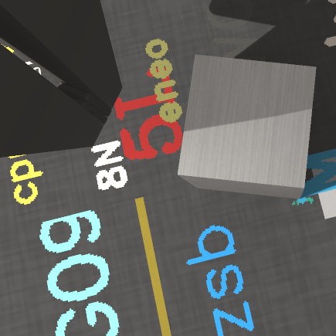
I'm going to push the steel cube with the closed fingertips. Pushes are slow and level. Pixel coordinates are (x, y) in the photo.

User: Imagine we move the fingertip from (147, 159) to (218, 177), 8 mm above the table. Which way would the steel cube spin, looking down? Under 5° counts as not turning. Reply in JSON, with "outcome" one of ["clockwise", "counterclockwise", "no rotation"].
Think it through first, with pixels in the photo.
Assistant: In the photo, it goes mostly right.
The center of mass is at (251, 132). Projected to the push's height, it's at (253, 139).
The push's line passes below the center of mass.
Pushing right, below the center of mass, turns it counterclockwise.
Answer: {"outcome": "counterclockwise"}
